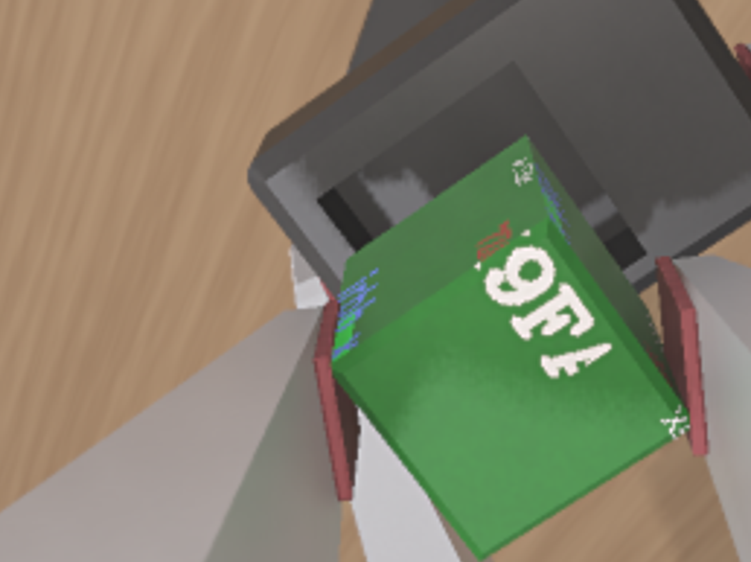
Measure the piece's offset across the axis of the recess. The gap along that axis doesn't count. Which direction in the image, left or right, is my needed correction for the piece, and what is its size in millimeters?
Left, 0.8 mm

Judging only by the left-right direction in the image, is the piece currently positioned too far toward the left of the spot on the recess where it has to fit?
No

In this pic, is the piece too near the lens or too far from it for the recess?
Too far

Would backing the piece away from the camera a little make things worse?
Yes

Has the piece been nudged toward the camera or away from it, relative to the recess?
Away from it

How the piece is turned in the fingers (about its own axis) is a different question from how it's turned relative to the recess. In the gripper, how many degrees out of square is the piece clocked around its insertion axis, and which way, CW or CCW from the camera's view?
28° CCW

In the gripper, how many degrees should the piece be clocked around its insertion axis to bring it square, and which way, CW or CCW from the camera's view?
28° CW

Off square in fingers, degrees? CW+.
-28°
